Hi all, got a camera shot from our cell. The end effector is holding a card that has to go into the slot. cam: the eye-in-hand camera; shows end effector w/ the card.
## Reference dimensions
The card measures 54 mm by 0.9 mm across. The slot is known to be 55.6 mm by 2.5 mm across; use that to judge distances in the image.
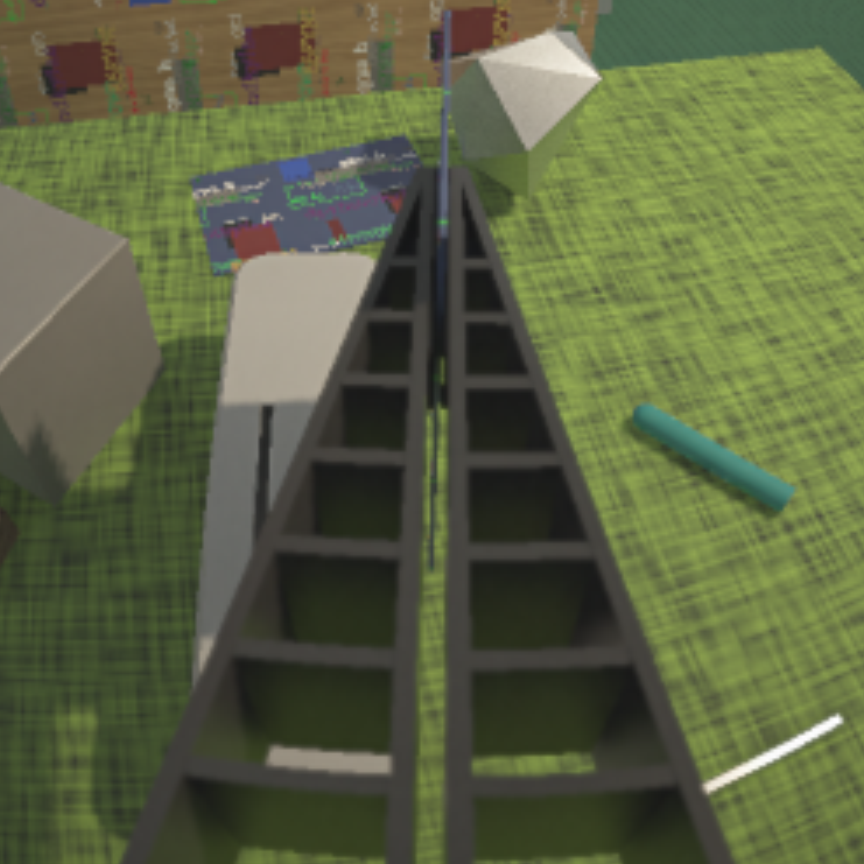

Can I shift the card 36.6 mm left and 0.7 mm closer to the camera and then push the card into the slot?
No. Roll the card 5.5° counterclockwise, as seen from its back end. Then make that move, and push it straight in.
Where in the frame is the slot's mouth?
(261, 506)
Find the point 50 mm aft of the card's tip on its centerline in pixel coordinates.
(439, 286)
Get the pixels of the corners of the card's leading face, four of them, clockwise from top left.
(433, 358), (437, 358), (433, 565), (428, 565)
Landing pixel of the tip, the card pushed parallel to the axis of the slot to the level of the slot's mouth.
(432, 488)
